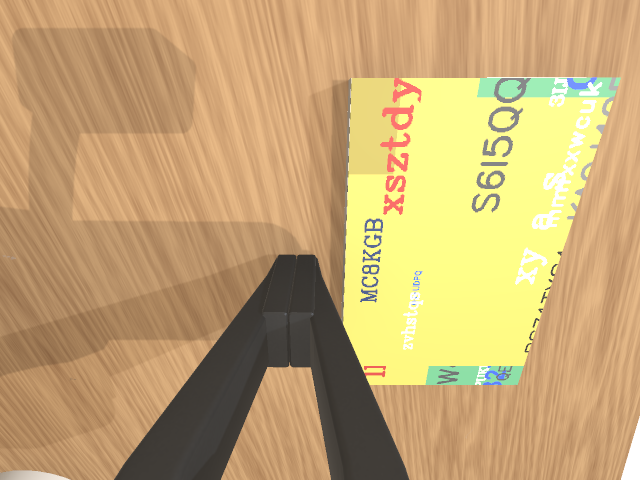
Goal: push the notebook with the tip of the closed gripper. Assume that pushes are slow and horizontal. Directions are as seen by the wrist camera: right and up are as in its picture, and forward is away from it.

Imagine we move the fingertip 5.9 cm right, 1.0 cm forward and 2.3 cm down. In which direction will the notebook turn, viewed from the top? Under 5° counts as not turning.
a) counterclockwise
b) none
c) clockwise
a

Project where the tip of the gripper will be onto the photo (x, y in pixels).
[421, 322]

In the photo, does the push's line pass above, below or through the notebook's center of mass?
Below it
